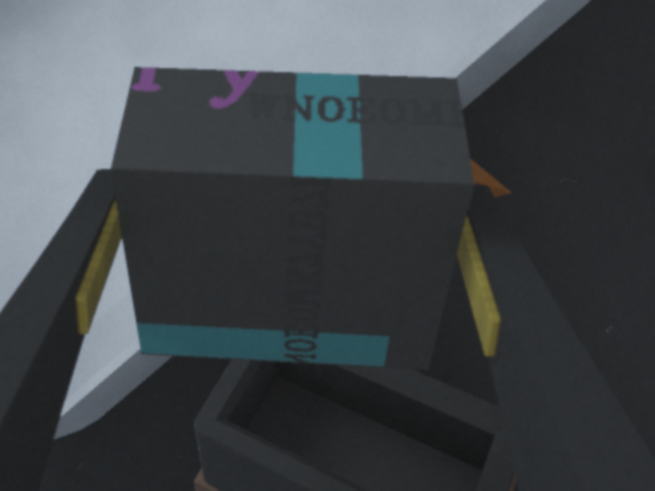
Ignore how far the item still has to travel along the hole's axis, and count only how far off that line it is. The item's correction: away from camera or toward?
Toward the camera.
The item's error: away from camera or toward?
Away from the camera.
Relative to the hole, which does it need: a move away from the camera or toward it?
toward
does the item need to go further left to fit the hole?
no
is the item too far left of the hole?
yes
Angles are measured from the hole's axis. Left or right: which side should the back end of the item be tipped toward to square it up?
Left
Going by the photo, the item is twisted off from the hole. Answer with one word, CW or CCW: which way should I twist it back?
CW
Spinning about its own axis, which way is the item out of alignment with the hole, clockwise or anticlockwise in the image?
It's out anticlockwise.
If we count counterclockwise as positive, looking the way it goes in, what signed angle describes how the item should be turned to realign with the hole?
-24.8°
